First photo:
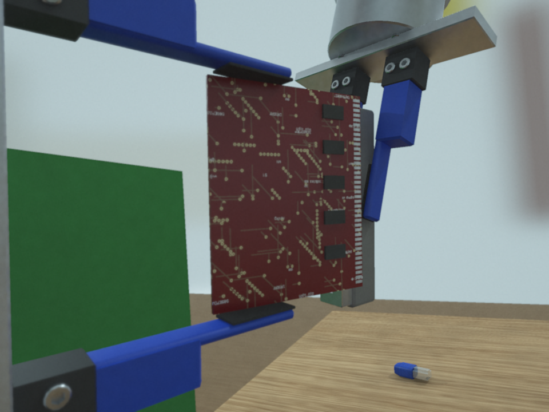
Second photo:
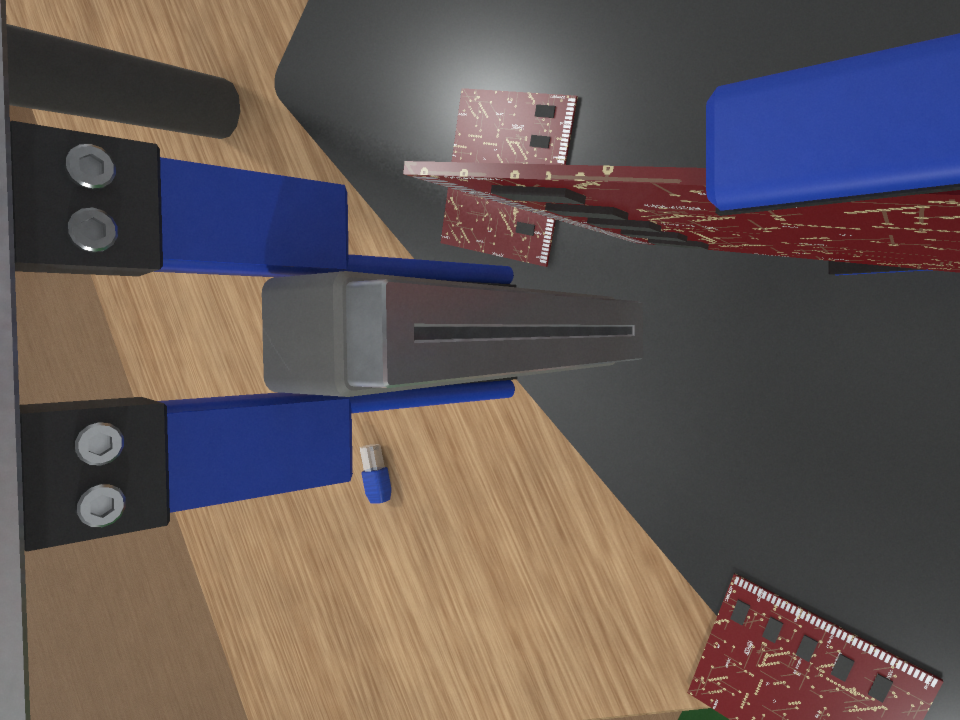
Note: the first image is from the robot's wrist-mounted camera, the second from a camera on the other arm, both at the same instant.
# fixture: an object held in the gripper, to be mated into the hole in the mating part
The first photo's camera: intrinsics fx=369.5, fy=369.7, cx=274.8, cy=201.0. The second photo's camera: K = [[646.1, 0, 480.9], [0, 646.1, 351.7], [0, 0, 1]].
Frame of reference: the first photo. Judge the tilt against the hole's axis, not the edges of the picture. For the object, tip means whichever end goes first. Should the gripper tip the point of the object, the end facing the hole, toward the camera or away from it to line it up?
Away from it
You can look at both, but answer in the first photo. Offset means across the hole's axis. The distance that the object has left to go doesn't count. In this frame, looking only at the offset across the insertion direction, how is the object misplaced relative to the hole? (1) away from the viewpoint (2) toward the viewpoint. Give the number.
2
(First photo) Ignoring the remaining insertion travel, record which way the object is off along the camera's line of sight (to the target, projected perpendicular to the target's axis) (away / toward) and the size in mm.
Toward, 20.8 mm
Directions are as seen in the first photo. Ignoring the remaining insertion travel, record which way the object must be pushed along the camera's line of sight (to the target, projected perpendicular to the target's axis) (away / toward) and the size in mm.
Away, 20.8 mm
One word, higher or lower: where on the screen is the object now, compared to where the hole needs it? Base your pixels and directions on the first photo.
higher
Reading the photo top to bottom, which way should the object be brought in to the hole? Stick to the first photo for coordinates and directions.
Toward the bottom
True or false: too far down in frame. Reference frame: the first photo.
False
